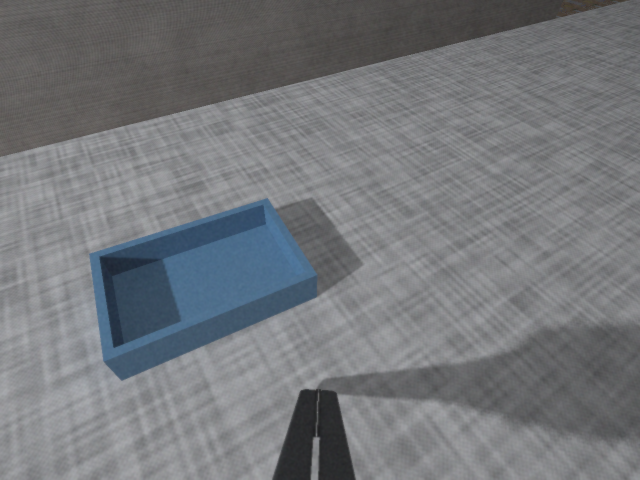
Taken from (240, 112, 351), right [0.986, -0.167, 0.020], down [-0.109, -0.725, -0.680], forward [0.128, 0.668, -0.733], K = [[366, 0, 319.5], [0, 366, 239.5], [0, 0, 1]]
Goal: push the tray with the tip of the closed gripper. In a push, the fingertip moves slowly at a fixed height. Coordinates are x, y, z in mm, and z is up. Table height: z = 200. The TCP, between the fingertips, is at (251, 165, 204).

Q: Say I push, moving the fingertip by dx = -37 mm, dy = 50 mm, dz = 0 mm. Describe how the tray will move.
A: It slides along with almost no turn.

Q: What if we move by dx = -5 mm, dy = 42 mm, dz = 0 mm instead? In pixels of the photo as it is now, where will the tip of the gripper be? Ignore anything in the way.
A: (293, 304)
